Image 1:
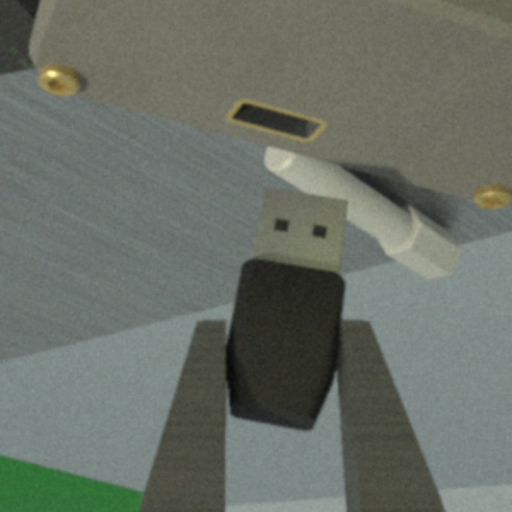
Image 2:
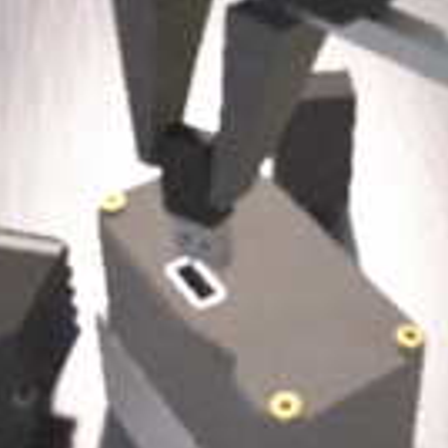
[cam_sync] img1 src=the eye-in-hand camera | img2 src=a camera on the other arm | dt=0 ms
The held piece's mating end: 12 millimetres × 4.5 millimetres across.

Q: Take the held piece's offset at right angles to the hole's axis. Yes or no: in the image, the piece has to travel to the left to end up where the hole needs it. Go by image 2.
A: Yes
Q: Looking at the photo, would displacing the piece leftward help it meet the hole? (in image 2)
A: Yes
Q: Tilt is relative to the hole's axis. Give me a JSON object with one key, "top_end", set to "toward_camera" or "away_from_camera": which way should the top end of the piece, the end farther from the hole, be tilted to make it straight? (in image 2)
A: {"top_end": "toward_camera"}
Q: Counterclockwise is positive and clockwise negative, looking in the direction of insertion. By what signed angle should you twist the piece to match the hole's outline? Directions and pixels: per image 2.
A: -22°
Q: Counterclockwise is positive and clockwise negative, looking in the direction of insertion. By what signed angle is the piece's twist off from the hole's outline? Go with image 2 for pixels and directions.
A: +22°
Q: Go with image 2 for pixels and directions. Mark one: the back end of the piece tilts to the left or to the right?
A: left
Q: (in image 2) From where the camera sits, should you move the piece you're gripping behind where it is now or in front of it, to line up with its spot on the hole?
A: Behind
